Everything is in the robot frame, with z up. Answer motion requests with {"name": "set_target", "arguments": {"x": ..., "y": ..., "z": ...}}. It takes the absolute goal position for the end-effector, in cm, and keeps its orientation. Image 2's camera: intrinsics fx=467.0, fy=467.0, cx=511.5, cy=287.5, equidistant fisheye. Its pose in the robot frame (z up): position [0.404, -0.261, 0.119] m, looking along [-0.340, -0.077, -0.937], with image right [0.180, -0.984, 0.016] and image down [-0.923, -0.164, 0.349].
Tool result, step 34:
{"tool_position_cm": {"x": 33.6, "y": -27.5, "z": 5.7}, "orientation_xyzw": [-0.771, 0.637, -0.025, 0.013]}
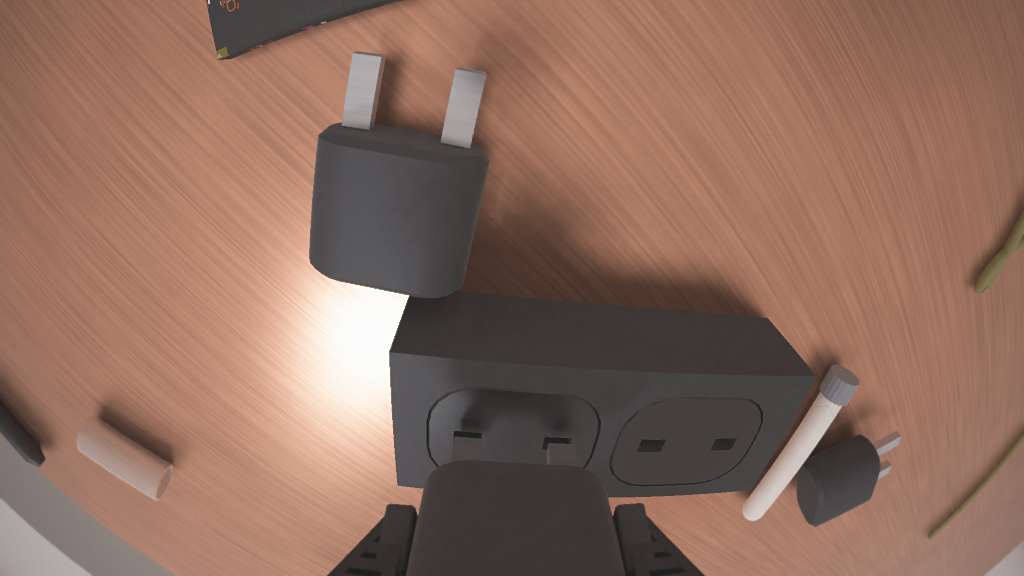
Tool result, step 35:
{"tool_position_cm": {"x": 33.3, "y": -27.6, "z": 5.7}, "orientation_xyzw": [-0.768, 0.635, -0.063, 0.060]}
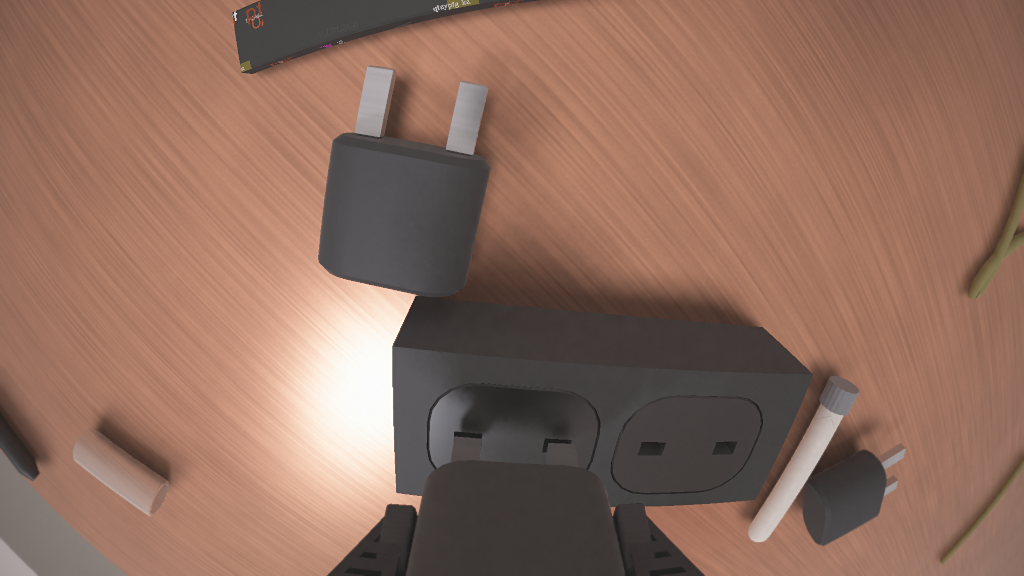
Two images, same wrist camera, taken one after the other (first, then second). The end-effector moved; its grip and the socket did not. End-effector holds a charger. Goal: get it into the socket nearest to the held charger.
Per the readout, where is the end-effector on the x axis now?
33.3 cm
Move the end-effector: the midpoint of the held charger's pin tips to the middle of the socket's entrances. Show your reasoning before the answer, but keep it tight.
Now at {"x": 33.3, "y": -27.6, "z": 5.7}
Move by {"x": -0.2, "y": 0.0, "z": -0.3}
x: 33.3 - 0.2 = 33.1
y: -27.6 + 0.0 = -27.6
z: 5.7 - 0.3 = 5.4
Final answer: {"name": "set_target", "arguments": {"x": 33.1, "y": -27.6, "z": 5.4}}
